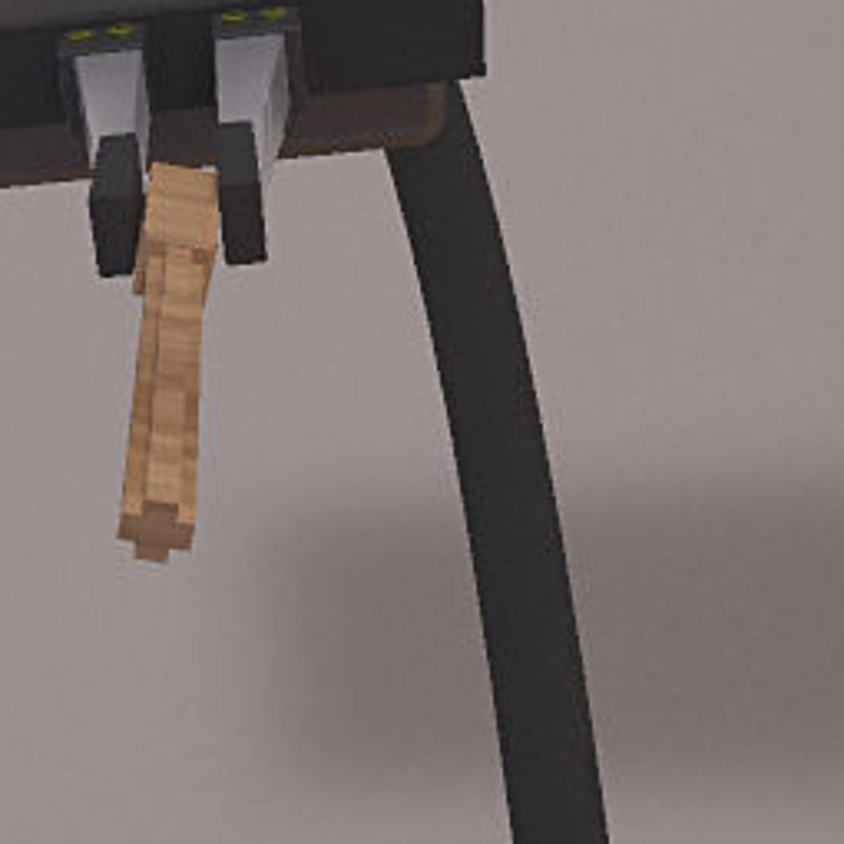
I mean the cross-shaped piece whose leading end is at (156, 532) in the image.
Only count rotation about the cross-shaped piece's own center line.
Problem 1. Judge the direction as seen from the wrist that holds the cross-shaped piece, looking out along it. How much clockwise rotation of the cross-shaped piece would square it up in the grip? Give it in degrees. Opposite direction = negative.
17
